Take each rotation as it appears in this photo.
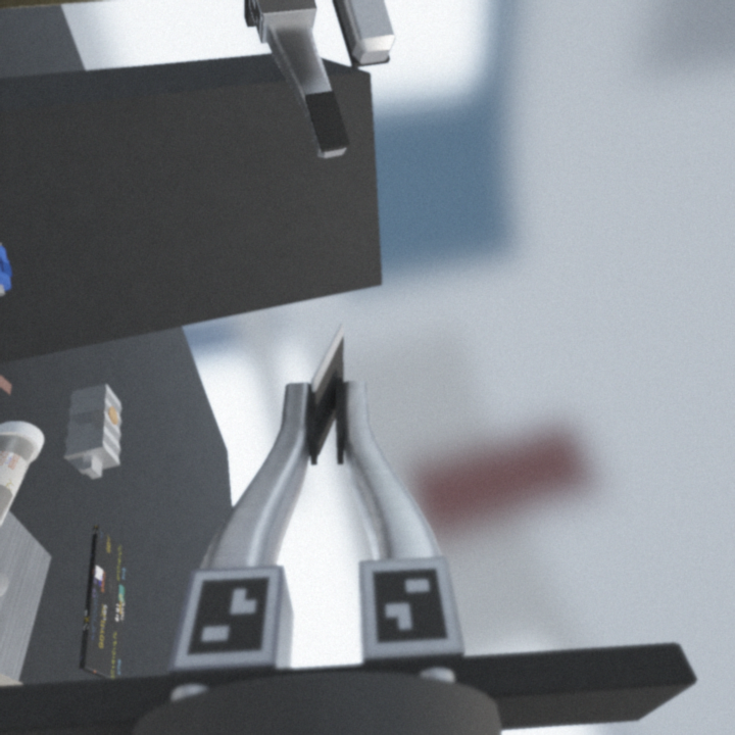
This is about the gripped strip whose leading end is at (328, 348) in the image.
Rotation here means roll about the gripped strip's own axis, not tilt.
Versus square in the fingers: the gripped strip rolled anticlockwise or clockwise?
clockwise
